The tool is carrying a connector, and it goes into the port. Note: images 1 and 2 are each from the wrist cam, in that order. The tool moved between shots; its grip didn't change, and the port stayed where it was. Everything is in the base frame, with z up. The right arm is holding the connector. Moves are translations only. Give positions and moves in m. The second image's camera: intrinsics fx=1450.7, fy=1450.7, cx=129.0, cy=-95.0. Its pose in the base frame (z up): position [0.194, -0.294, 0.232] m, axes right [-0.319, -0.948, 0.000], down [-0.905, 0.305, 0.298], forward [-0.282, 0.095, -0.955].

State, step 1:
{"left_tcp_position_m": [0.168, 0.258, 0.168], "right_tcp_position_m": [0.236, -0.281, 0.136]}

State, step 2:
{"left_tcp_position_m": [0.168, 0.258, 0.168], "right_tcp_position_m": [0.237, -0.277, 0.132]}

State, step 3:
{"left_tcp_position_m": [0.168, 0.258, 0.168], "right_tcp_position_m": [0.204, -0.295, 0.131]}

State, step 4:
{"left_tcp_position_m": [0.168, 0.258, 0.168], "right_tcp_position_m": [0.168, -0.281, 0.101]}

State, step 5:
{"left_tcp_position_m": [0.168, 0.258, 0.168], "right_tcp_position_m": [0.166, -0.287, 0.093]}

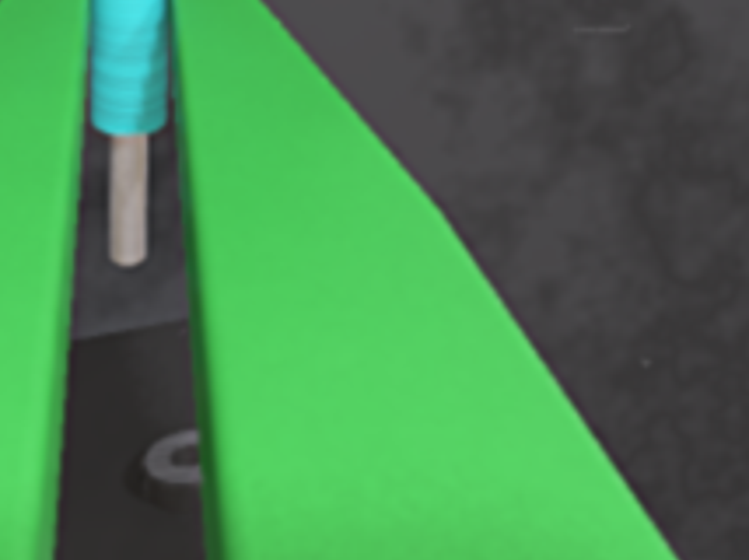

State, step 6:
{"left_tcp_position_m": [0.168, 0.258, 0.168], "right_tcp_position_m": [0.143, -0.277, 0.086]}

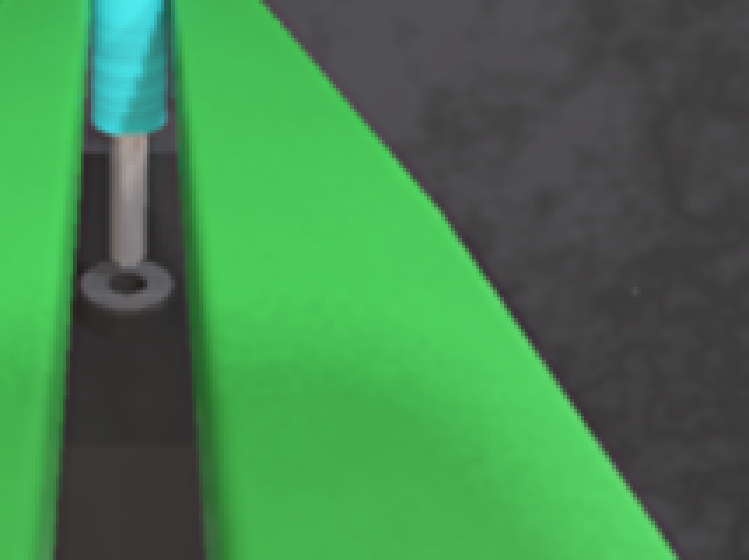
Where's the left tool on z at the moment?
0.168 m

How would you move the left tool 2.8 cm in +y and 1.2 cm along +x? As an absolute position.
[0.180, 0.286, 0.168]

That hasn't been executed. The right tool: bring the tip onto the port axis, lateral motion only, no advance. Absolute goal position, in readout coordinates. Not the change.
[0.143, -0.277, 0.086]
